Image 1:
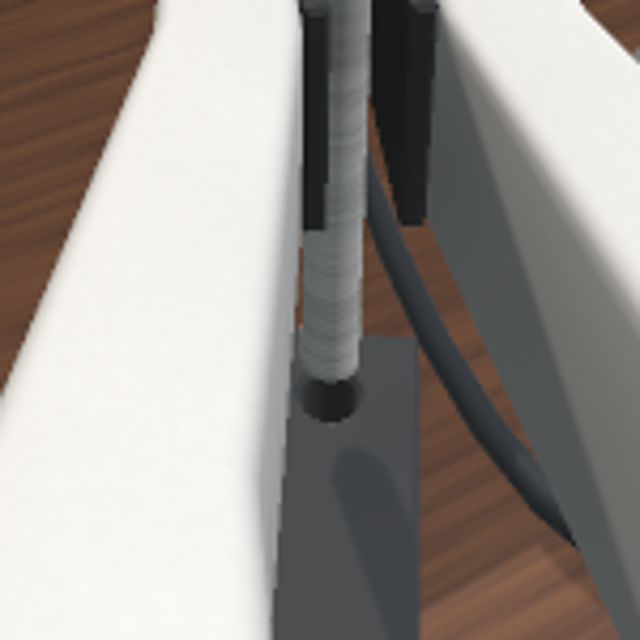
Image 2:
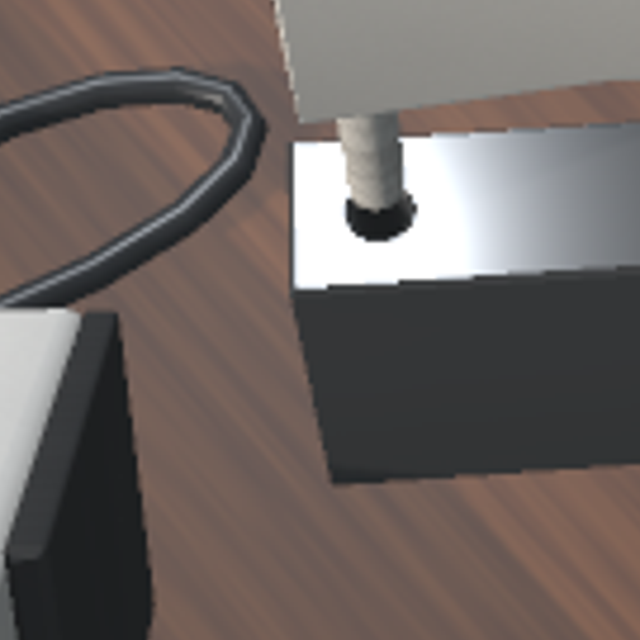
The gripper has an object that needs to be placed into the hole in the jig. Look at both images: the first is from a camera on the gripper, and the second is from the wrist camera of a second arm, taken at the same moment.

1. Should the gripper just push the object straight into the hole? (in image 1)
Yes. It's lined up and straight, so push it straight in.
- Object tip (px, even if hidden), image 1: [329, 364]
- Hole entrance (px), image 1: [329, 394]
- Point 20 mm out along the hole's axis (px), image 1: [333, 244]
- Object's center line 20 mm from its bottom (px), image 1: [333, 210]
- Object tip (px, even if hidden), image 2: [377, 188]
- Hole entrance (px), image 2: [379, 210]
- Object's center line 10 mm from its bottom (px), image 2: [370, 133]
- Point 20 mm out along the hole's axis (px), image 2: [365, 99]
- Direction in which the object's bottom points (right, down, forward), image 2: [-0.01, 0.47, 0.88]
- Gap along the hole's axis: 4 mm
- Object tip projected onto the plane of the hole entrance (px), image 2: [380, 210]
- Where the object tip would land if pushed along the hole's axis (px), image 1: [329, 394]
